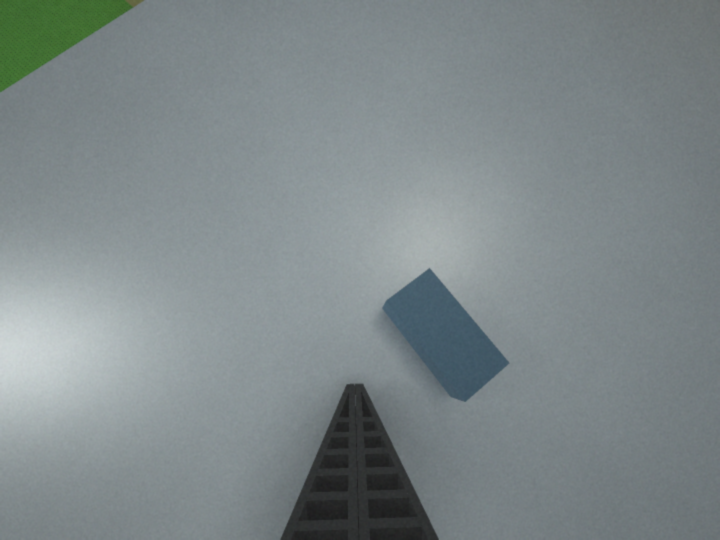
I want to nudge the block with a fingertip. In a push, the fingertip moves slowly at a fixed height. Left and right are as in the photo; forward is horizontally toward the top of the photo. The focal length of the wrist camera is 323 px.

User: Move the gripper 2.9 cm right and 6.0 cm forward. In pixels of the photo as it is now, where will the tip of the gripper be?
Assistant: (411, 275)

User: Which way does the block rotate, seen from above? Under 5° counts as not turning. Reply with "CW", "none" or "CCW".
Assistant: CW

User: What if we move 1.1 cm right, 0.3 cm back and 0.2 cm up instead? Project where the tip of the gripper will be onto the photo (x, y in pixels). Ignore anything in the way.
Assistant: (379, 408)

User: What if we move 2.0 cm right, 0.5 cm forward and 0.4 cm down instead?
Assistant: (396, 387)

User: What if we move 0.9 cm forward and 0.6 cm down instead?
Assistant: (355, 380)
